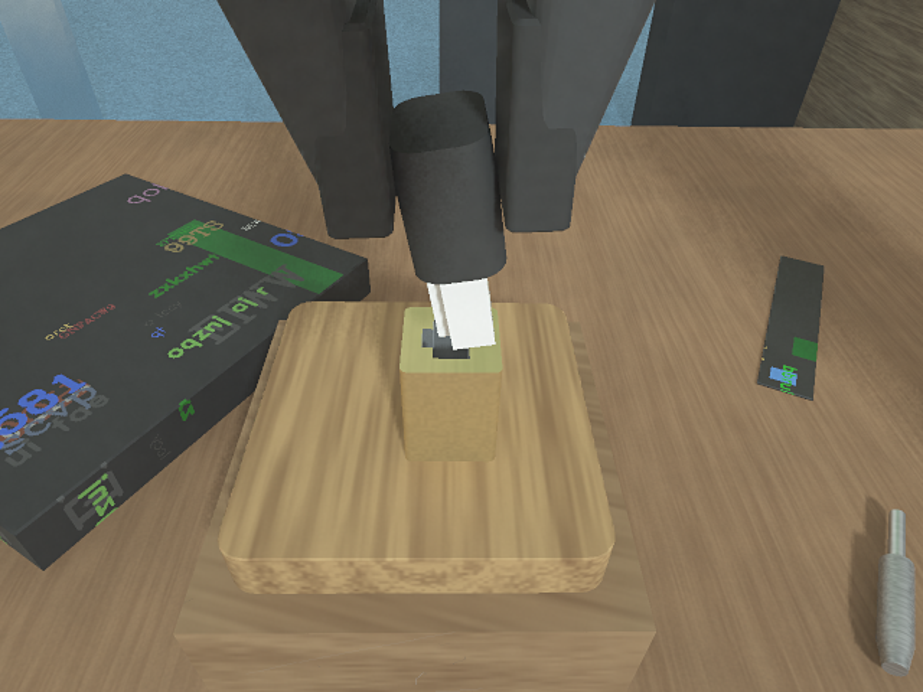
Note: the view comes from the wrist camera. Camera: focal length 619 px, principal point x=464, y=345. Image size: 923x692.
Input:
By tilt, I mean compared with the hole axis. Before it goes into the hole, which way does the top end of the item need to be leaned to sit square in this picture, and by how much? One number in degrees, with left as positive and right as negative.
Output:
-9°
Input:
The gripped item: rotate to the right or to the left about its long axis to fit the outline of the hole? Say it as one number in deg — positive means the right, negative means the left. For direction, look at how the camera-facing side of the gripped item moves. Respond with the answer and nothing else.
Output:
-1
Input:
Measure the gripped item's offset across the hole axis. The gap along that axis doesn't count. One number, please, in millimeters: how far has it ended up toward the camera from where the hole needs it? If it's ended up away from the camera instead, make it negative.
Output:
+15 mm
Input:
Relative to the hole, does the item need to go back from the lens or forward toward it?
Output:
Back from the lens, 15 mm.
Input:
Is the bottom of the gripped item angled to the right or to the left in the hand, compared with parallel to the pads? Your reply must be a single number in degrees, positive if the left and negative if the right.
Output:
-7
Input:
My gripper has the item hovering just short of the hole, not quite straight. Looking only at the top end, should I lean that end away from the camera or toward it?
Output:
Away from the camera.
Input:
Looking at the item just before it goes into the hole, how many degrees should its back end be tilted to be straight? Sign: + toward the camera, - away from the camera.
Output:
-4°
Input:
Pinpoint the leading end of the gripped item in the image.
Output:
x=472, y=323
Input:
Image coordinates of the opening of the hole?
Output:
x=451, y=338
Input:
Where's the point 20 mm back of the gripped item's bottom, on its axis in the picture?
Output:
x=454, y=218
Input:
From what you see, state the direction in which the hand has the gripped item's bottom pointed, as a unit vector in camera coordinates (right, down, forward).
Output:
[0.13, 0.71, 0.69]
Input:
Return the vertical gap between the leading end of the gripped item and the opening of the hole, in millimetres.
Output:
16 mm
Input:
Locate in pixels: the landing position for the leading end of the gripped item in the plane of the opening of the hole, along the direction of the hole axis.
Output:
x=469, y=392
